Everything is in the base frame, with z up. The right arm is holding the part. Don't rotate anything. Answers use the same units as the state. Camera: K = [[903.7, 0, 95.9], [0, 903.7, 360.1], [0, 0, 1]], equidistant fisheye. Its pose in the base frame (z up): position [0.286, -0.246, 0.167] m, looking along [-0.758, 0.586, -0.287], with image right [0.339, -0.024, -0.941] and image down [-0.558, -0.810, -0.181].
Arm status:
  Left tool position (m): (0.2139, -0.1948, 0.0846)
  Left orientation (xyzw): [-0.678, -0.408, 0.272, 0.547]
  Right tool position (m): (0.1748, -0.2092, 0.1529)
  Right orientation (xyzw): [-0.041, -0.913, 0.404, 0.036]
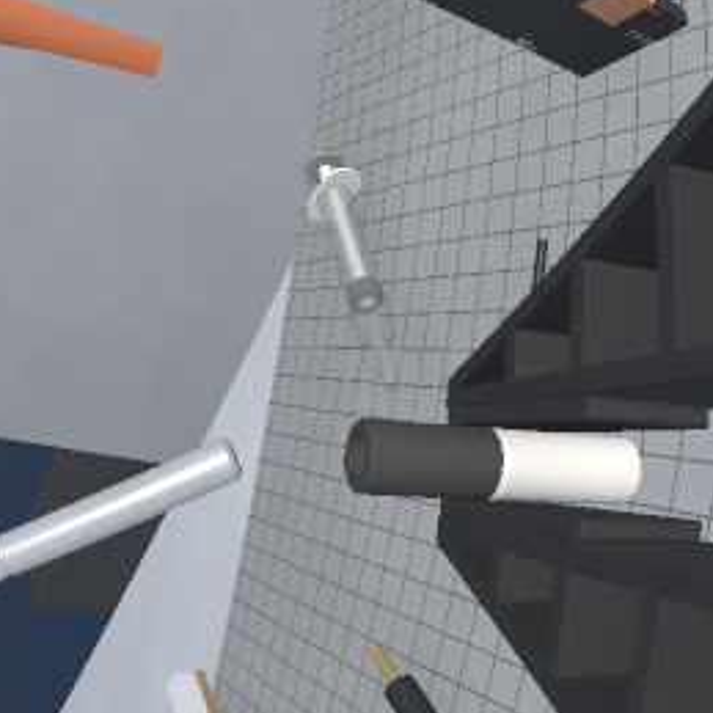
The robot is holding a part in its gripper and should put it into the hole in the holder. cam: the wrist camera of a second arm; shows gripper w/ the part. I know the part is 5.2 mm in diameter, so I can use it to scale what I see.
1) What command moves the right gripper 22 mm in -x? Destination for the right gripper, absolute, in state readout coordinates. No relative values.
(0.1528, -0.2092, 0.1529)
